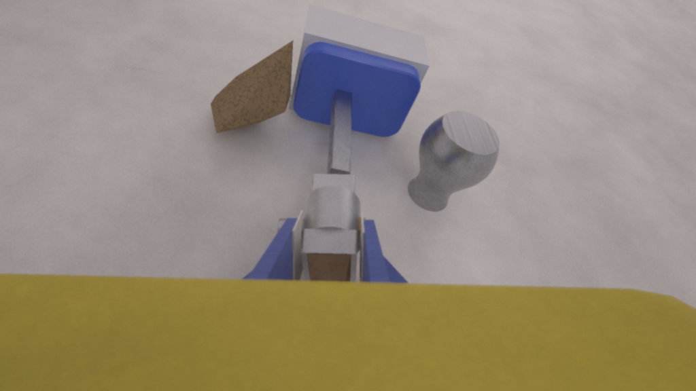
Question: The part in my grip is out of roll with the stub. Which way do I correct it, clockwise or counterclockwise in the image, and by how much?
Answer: Clockwise, by 15°.

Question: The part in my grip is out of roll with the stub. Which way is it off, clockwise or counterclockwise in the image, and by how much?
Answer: Counterclockwise, by 15°.

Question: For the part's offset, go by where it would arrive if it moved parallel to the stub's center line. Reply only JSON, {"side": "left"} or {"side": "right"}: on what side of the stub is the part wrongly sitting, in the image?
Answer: {"side": "left"}

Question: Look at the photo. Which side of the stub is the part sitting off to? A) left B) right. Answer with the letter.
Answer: A

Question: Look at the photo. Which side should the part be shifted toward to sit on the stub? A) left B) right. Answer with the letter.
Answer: B
